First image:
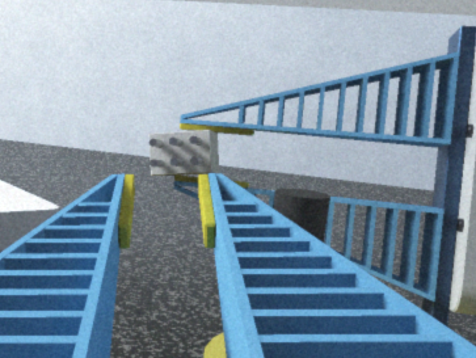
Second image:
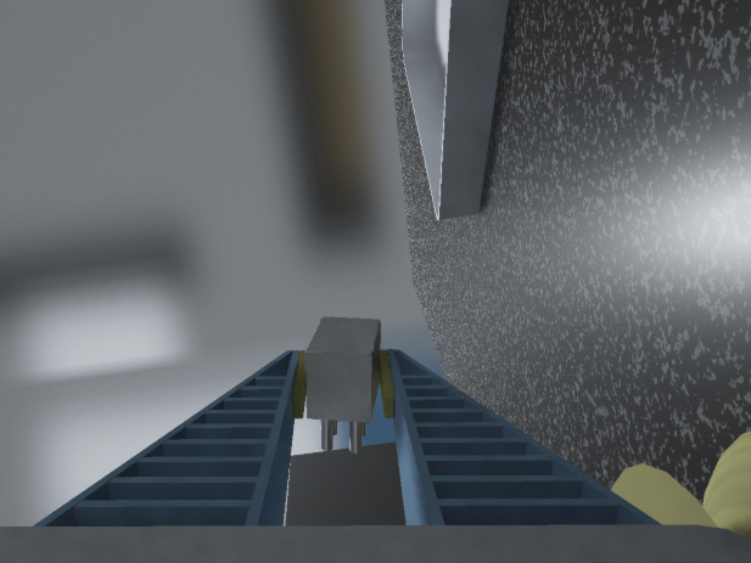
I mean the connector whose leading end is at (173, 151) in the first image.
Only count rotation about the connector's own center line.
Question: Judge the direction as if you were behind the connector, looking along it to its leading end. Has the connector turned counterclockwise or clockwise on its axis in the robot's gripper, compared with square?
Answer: Clockwise
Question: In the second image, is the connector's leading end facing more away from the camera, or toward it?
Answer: Away
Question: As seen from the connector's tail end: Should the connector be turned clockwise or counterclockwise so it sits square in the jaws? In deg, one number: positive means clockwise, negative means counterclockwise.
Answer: -8
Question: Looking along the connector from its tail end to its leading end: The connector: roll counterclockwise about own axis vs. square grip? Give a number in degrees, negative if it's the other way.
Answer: -8
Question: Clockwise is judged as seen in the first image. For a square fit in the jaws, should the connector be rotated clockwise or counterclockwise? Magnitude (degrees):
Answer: 8° clockwise
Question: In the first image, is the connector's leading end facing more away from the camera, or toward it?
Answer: Toward
